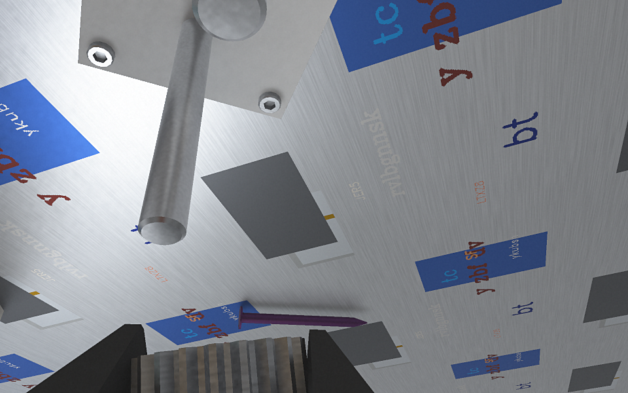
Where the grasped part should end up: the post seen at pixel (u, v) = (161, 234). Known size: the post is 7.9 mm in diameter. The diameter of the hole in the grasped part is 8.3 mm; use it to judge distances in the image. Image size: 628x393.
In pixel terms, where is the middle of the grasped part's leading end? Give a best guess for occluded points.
[220, 349]

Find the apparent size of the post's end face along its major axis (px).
41 px

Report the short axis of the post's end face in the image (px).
22 px

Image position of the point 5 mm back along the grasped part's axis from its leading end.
[222, 381]

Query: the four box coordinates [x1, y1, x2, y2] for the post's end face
[141, 222, 181, 245]

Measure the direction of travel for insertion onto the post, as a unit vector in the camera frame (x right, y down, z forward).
[-0.06, -0.76, 0.65]

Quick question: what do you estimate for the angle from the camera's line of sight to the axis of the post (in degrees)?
55°

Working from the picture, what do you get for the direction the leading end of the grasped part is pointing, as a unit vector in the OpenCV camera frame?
[-0.13, -0.93, 0.35]

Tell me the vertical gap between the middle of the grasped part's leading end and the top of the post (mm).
16 mm

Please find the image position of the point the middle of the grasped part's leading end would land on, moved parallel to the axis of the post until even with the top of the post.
[225, 269]

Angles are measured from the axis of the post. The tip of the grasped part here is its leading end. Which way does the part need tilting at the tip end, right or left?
Right

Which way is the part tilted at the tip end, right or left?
Left

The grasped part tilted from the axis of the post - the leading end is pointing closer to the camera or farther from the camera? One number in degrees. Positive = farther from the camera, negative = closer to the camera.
-18

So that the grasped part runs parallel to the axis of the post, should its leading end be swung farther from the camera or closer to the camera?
Farther

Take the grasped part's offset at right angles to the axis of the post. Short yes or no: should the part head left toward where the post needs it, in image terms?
Yes

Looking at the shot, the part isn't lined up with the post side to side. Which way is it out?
Right

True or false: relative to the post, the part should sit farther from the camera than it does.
False

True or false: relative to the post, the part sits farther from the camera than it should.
True
